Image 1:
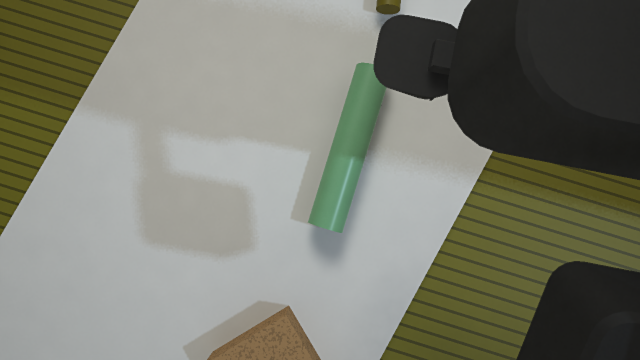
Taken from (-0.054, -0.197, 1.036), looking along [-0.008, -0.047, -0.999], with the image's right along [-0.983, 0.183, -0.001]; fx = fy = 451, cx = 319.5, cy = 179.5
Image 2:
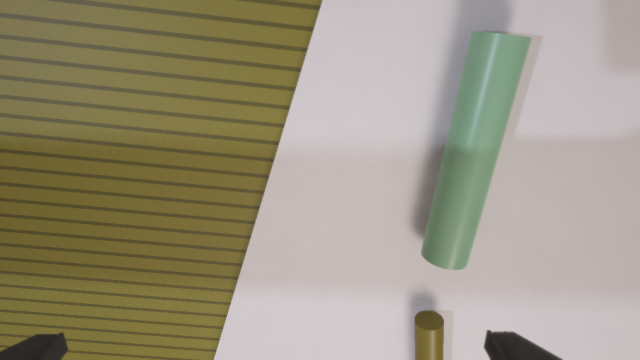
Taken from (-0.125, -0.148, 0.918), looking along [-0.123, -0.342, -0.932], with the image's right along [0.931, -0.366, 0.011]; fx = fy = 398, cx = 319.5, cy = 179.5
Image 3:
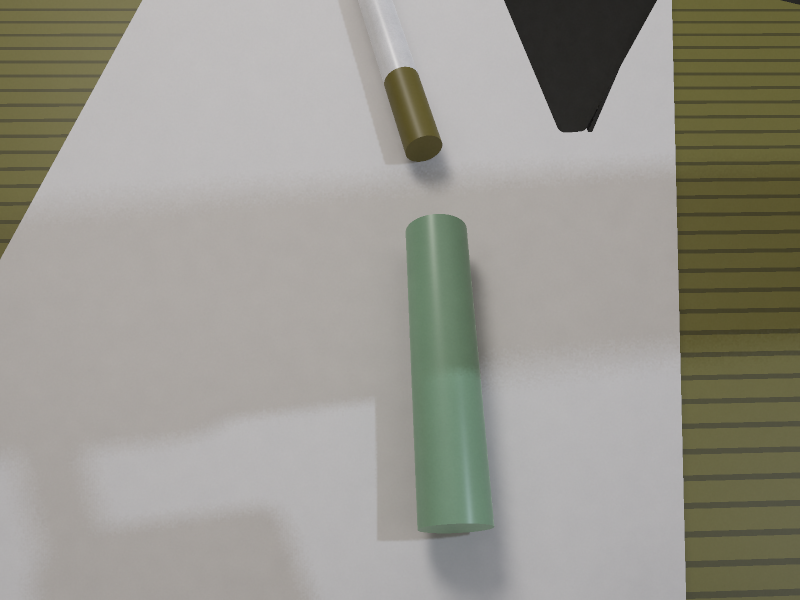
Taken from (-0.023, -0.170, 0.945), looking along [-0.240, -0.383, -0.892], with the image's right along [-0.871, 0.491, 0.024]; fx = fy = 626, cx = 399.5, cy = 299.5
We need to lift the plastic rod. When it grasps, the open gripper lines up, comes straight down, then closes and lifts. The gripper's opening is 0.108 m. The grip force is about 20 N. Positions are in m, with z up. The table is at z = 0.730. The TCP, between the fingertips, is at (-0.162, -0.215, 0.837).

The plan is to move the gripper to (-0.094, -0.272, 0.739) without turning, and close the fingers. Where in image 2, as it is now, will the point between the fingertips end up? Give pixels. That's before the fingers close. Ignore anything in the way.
(458, 242)

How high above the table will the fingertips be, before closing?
0.009 m

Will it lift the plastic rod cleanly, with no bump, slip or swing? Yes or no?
Yes
